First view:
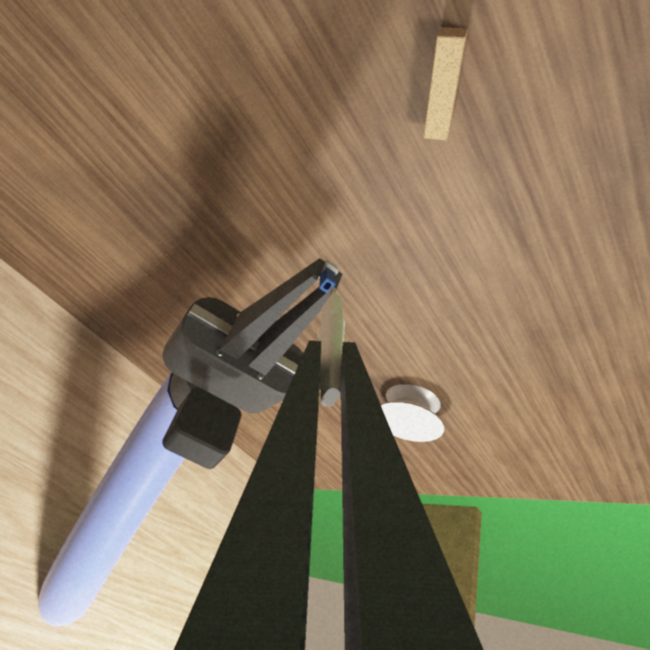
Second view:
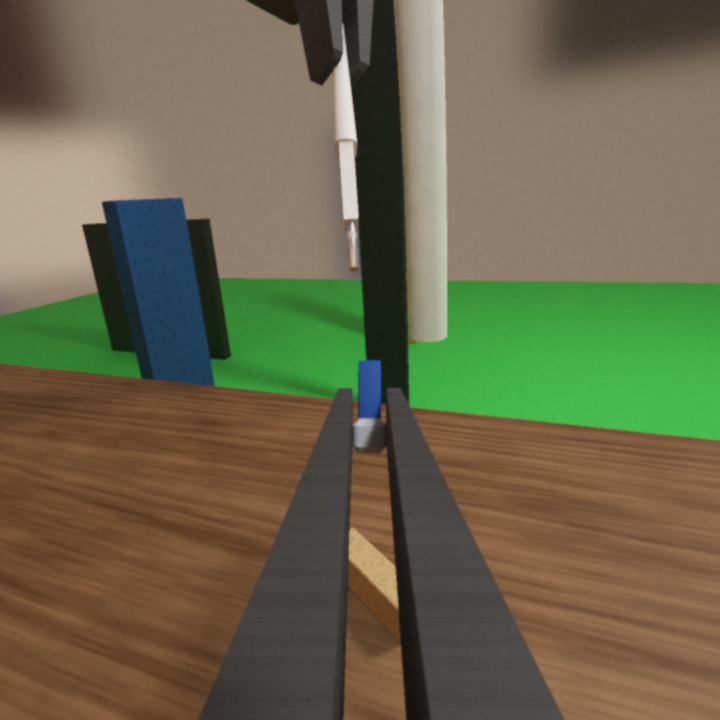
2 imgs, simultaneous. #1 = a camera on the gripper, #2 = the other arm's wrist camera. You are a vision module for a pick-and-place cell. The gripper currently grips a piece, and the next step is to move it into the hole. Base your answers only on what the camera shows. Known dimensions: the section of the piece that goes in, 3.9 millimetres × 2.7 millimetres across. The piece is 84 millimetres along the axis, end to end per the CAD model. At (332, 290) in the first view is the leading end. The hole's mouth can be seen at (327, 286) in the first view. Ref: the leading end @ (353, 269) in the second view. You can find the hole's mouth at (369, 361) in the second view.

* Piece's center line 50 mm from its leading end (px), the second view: (343, 119)
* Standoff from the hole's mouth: 28 mm
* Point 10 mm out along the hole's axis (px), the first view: (327, 294)
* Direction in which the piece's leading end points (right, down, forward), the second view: [0.07, 0.98, -0.18]
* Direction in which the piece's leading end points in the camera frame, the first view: [0.01, -0.39, 0.92]
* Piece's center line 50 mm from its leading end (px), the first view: (331, 340)

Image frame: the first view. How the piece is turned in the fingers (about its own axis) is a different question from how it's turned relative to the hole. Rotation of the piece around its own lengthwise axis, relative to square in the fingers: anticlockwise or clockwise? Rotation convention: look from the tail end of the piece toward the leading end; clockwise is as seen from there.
Clockwise
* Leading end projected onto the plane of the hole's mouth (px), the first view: (331, 267)

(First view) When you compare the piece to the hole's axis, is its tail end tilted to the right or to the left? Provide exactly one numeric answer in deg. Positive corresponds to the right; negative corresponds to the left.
-1
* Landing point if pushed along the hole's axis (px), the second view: (353, 364)

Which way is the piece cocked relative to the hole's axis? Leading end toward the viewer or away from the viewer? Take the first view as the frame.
Away

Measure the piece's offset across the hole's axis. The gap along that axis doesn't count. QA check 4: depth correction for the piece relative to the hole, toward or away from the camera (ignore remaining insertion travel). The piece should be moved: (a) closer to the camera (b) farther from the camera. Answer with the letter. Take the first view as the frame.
b

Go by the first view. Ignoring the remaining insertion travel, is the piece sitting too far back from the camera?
No.
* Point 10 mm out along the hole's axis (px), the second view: (369, 324)
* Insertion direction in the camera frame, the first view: [0.00, -0.48, 0.88]

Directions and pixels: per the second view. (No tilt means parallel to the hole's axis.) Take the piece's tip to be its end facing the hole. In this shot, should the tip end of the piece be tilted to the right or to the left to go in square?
It should be tilted to the left.

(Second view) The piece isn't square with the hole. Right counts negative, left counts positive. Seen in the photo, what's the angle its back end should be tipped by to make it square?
-4°
